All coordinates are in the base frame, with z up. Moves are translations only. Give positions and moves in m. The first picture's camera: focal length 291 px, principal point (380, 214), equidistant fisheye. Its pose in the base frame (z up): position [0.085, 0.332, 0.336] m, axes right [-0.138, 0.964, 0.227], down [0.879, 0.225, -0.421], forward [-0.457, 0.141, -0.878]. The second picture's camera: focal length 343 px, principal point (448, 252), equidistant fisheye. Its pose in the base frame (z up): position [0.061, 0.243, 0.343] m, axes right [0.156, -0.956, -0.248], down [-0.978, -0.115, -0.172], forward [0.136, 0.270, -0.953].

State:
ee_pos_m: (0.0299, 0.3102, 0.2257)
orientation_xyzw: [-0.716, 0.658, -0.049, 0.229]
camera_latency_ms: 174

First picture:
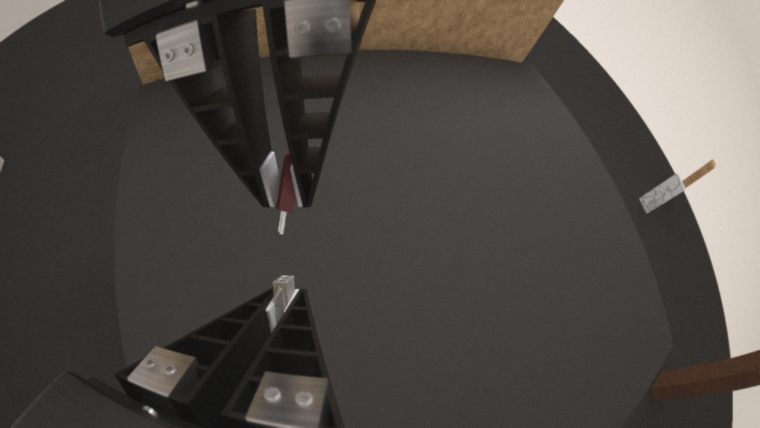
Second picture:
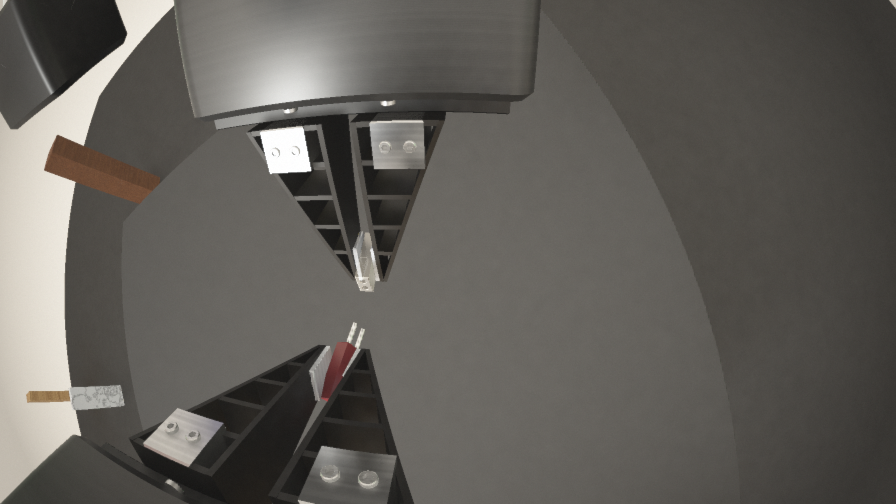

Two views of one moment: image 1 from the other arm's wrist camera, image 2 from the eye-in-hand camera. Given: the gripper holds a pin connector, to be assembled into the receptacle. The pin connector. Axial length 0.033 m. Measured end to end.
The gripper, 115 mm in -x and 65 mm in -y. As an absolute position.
(-0.0851, 0.2452, 0.2257)
